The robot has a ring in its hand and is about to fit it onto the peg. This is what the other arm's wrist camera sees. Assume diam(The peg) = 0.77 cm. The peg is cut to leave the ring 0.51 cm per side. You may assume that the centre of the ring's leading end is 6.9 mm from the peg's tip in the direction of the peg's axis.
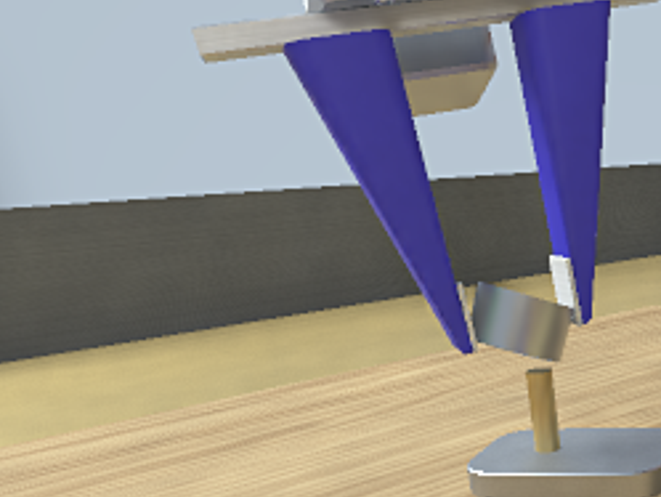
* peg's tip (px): (538, 370)
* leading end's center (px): (513, 349)
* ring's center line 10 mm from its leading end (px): (522, 314)
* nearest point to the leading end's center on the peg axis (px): (535, 346)
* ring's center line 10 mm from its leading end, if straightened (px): (509, 314)
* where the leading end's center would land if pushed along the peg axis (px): (516, 373)

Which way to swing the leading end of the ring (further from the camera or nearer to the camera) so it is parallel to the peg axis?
further

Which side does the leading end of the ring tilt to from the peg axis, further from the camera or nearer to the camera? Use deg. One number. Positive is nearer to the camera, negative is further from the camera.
6

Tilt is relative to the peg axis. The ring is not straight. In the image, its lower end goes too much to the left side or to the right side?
left
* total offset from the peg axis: 6.4 mm
